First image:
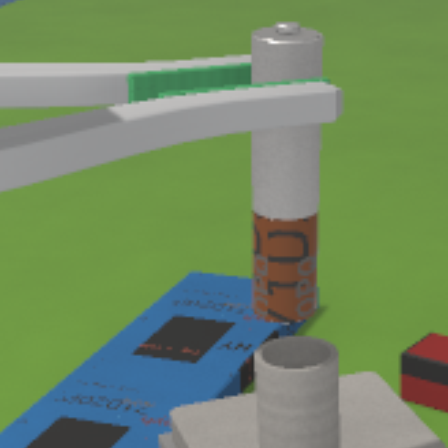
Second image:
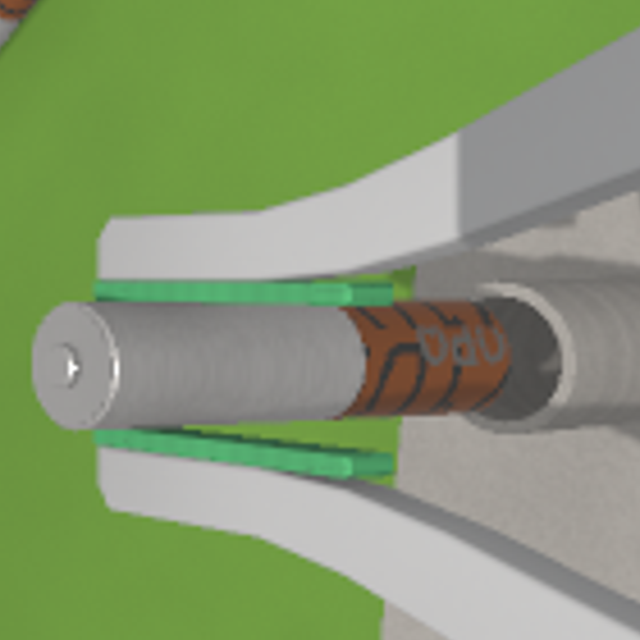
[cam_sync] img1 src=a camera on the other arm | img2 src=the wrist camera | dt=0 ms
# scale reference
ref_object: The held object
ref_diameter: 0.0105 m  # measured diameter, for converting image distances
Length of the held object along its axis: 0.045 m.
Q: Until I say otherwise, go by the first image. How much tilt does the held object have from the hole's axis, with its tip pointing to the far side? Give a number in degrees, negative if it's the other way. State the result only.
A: 0.4
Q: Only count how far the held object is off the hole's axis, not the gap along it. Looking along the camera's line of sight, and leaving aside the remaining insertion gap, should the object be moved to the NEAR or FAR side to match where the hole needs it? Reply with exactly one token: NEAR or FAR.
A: FAR
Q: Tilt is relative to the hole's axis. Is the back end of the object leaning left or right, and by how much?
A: Right, 2.8°
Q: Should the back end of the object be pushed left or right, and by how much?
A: Left, 2.8°
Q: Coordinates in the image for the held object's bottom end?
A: (284, 311)
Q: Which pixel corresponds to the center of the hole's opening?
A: (296, 353)
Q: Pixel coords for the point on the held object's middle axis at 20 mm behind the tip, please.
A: (285, 193)
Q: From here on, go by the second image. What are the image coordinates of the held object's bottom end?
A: (461, 356)
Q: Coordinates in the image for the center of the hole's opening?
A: (501, 358)
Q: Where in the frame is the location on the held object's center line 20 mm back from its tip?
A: (294, 360)
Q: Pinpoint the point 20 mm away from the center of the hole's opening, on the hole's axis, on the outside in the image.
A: (350, 369)
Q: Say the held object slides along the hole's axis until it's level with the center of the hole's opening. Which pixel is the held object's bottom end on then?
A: (523, 351)
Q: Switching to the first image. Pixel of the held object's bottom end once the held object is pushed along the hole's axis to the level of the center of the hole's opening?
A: (286, 357)
